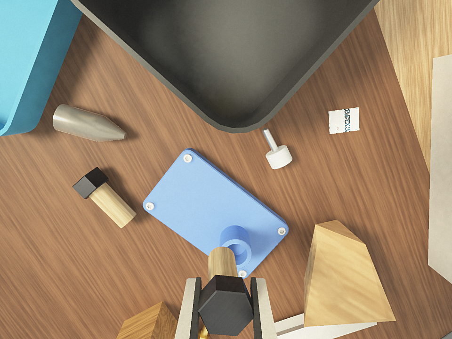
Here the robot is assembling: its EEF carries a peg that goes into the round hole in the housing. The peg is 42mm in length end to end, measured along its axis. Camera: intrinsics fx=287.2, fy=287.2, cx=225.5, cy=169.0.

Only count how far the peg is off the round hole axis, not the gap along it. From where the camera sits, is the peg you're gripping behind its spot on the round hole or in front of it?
In front

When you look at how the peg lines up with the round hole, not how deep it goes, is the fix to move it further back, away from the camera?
Yes

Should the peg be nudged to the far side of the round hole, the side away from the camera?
Yes

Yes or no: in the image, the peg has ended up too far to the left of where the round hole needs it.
Yes

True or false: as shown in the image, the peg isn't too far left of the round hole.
False

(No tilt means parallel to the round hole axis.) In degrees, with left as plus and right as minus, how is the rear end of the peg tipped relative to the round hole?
-4°

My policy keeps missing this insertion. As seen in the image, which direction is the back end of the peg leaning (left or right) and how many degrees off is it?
Right, 4 degrees

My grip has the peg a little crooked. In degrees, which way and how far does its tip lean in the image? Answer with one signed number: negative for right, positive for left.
4°
